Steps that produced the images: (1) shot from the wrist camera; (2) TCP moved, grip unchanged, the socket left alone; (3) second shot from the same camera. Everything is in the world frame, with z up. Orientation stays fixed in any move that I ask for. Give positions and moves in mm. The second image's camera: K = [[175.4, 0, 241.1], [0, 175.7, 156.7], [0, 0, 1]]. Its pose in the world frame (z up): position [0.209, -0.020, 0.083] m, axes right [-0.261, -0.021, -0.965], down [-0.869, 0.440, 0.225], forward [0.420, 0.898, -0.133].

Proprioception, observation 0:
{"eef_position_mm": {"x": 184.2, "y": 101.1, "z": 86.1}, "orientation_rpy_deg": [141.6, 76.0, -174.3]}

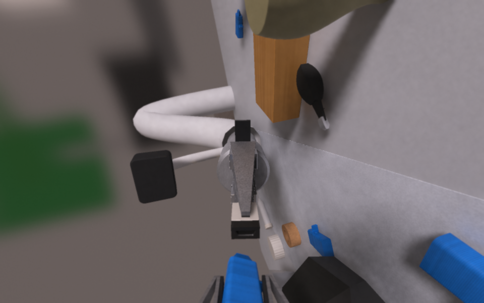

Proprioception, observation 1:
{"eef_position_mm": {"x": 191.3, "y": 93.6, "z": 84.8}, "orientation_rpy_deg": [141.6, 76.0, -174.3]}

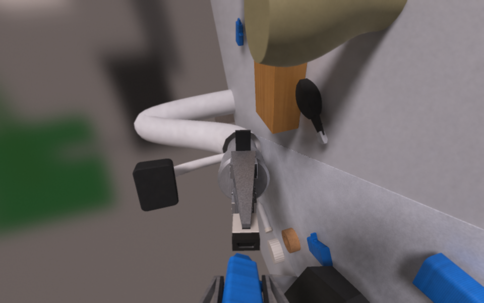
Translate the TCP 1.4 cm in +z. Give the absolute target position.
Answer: {"x": 191.3, "y": 93.6, "z": 98.8}
